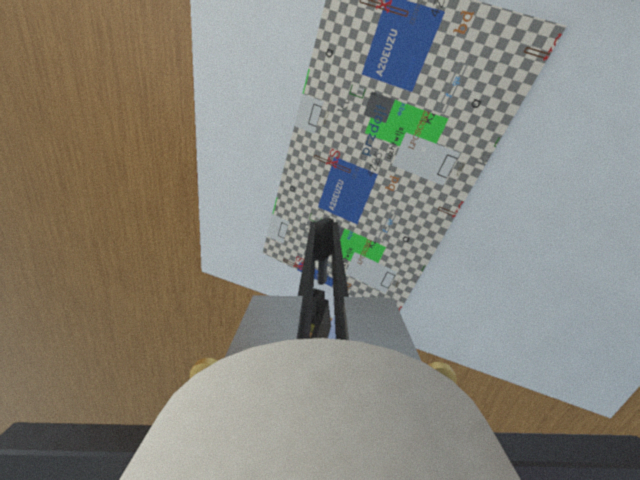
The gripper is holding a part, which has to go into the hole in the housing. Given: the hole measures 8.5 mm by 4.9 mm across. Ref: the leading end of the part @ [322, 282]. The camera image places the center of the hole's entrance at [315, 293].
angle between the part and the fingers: 91°
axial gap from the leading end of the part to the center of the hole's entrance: 8.1 mm
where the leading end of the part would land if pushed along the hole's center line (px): [321, 294]
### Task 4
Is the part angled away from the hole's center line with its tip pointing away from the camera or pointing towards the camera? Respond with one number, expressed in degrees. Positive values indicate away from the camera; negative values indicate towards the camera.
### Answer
-1
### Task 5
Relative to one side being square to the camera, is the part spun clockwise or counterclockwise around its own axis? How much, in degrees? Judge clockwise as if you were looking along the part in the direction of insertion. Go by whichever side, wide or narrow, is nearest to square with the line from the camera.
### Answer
Unclear from this view: probably between 31° clockwise and 5° counterclockwise. A closer look or another angle would help.
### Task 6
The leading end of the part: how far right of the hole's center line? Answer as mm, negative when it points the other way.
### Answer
+3.9
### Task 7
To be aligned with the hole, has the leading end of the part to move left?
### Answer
yes
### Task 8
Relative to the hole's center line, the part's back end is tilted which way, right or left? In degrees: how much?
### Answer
1° right
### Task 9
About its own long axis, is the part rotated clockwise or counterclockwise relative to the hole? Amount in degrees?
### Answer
Unclear from this view: somewhere between 9° clockwise and 28° counterclockwise. A closer look or another angle would help.
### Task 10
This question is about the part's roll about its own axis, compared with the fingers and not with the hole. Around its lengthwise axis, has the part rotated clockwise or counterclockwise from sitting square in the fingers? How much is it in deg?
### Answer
Hard to tell from this view: probably between 41° clockwise and 5° clockwise. A closer look or another angle would help.
